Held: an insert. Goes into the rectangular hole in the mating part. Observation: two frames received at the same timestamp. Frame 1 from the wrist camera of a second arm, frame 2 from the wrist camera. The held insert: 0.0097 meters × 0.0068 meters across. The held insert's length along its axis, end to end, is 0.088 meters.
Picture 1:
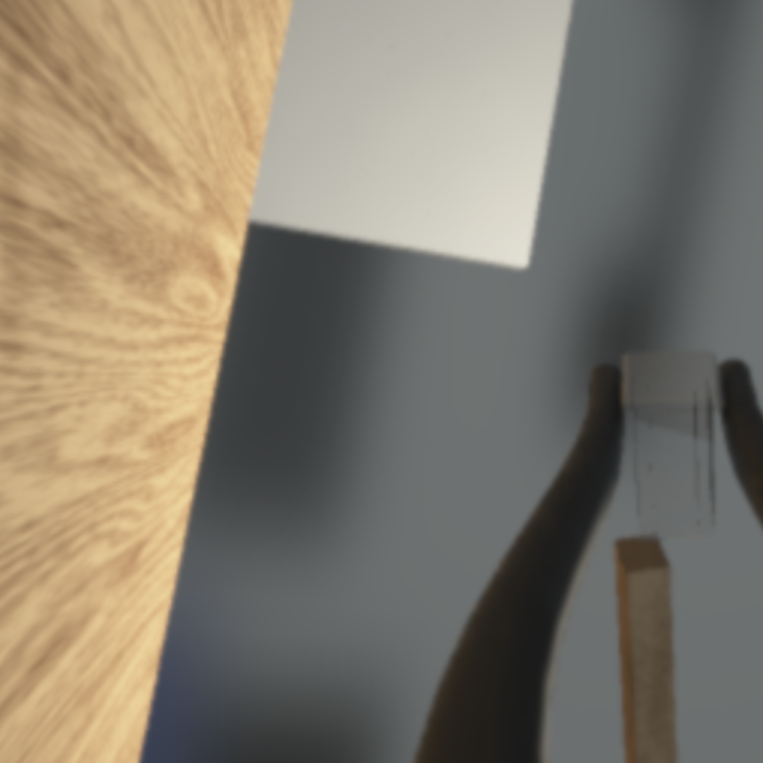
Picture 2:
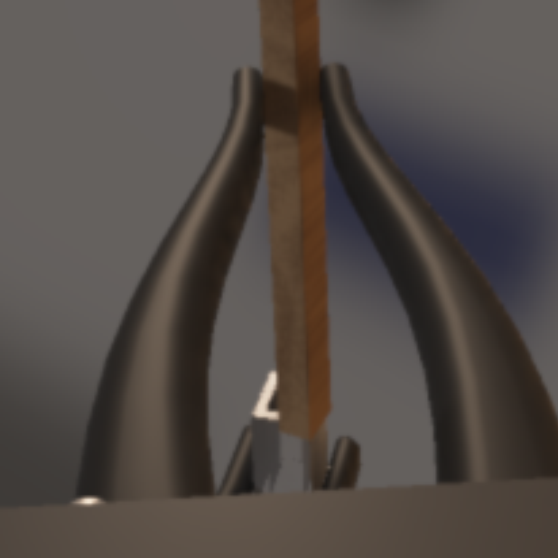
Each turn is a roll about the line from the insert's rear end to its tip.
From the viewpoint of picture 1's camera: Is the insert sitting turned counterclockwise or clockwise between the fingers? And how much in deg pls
counterclockwise, 28°
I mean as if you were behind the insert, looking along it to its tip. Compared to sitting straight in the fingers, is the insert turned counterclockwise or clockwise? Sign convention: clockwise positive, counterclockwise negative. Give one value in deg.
28
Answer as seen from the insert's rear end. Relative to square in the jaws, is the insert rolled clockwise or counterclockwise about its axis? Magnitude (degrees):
clockwise, 28°
